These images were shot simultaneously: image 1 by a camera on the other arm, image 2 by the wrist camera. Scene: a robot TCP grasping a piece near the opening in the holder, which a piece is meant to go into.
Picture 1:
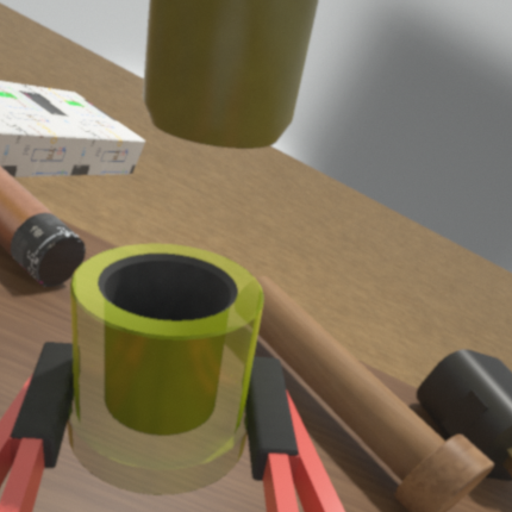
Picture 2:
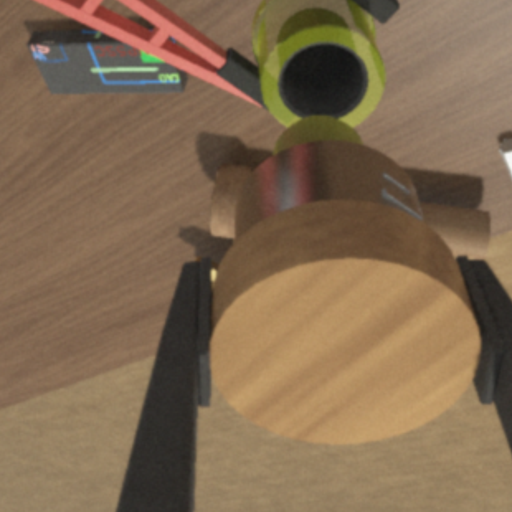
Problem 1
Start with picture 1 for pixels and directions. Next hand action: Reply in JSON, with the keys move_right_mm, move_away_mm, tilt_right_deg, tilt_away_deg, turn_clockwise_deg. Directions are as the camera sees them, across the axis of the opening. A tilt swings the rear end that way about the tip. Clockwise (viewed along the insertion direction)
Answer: {"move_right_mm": -4.8, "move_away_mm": 0.7, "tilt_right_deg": -2, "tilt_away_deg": 0, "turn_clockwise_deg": 0}
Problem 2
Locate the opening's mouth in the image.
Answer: (168, 283)
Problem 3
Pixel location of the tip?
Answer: (215, 128)
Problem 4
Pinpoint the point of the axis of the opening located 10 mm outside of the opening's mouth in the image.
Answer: (172, 225)
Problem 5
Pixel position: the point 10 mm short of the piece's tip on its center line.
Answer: (226, 46)
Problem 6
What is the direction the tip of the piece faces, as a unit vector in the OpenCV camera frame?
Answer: [-0.14, 0.80, 0.58]
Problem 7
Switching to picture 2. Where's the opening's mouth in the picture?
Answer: (323, 83)
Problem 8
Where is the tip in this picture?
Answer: (317, 148)
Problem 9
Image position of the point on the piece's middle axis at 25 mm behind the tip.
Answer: (326, 219)
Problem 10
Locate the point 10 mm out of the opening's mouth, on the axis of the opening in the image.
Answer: (327, 102)
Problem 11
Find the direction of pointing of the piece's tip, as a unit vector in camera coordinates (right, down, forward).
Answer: [0.02, -0.53, 0.85]
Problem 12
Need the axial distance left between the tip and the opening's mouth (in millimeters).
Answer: 24.9 mm
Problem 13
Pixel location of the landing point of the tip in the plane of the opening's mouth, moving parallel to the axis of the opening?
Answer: (308, 94)
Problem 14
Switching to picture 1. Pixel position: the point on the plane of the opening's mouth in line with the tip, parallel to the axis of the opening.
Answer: (197, 288)
